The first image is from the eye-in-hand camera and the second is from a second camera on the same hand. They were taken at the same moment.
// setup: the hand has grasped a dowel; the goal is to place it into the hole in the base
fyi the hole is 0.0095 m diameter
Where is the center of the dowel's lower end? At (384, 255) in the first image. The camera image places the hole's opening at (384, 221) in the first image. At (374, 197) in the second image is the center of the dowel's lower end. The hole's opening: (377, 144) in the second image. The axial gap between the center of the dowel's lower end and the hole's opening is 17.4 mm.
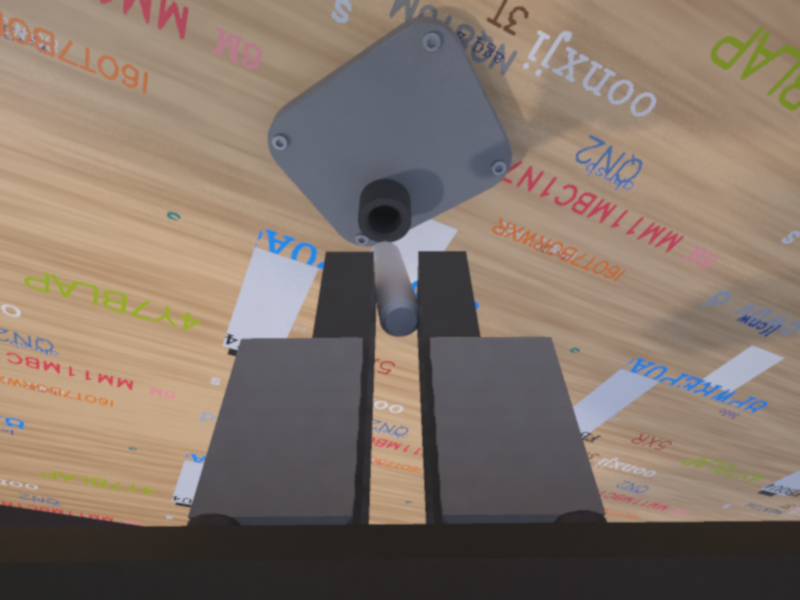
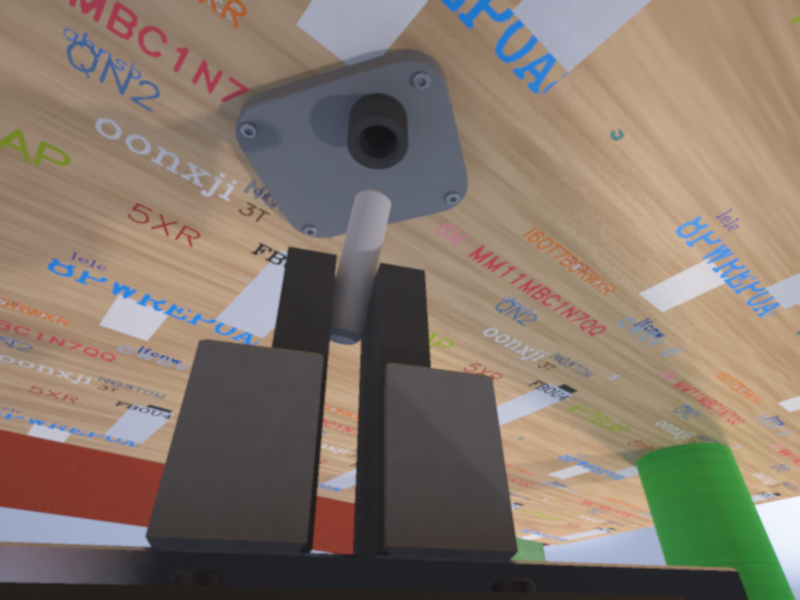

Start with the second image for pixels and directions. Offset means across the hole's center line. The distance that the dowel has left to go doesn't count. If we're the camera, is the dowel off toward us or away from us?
away from us
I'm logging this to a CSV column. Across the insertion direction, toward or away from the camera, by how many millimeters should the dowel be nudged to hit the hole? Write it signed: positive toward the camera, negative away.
1.8
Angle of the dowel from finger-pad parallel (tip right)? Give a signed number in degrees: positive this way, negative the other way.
6
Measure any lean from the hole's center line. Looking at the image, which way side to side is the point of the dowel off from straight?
Right
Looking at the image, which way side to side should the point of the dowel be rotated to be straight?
Left
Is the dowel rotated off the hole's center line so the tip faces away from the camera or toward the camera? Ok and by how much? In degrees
16° toward
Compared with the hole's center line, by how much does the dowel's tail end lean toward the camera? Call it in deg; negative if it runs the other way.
-16
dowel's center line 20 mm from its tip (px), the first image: (393, 289)
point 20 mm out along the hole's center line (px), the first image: (383, 268)
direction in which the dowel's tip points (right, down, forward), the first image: [-0.12, -0.44, 0.89]
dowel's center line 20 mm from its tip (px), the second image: (355, 276)
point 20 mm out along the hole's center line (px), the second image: (376, 198)
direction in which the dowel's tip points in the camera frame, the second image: [0.17, -0.91, 0.37]
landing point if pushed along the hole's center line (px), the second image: (375, 150)
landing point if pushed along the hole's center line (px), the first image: (385, 215)
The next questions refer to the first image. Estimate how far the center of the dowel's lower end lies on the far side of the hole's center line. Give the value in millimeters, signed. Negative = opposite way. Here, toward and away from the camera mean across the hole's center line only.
-1.9
